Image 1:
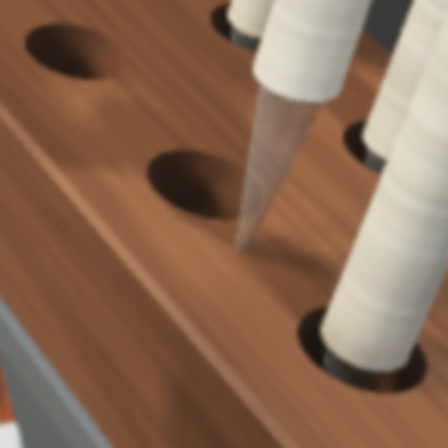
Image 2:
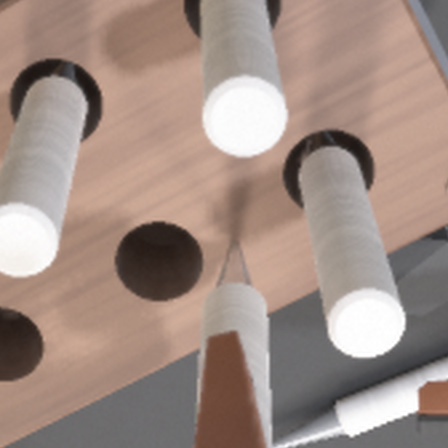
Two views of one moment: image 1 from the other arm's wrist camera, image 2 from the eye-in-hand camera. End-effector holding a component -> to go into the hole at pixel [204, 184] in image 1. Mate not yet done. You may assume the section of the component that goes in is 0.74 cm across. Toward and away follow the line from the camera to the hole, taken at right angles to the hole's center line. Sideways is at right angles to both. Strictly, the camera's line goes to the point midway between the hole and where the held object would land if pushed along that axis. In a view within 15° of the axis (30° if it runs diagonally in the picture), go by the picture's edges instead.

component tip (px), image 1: (241, 248)
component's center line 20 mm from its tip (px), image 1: (287, 106)
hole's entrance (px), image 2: (159, 262)
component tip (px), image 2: (235, 243)
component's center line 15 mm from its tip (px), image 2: (234, 284)
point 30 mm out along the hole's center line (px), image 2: (154, 350)
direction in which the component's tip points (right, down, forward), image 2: [0.04, -0.48, 0.88]
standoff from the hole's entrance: 0.2 mm
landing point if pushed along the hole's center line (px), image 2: (234, 243)
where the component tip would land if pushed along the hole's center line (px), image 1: (241, 249)
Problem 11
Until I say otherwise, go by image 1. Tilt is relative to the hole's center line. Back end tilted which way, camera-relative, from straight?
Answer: Away from the camera.
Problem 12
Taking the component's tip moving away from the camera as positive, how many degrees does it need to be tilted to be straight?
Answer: 2°
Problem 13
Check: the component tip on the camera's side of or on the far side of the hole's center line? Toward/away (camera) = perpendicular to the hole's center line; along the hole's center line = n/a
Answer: camera's side
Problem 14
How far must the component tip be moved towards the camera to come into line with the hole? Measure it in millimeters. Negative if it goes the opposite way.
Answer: -11.3
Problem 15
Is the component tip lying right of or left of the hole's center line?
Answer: right
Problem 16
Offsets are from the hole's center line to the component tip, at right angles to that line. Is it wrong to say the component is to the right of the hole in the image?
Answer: No
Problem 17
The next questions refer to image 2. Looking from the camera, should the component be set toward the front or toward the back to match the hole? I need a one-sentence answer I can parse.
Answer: It should be set toward the back.
